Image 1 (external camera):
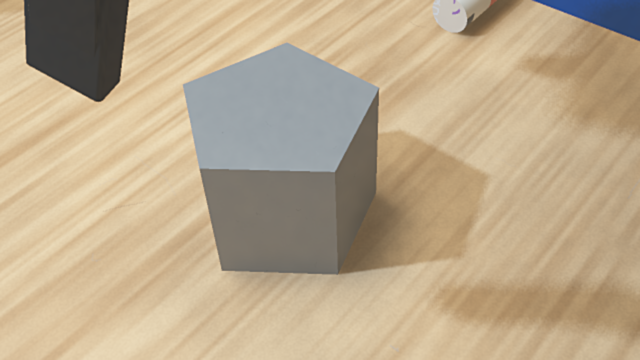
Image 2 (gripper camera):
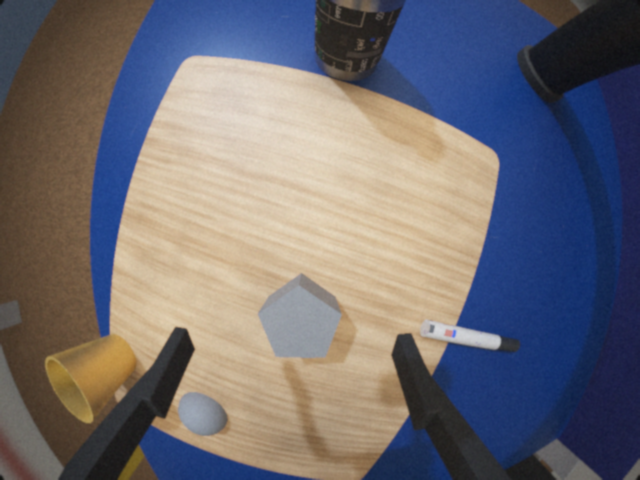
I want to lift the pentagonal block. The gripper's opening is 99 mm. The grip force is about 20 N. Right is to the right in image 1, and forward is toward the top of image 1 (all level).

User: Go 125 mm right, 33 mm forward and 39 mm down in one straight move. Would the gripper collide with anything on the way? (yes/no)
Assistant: no
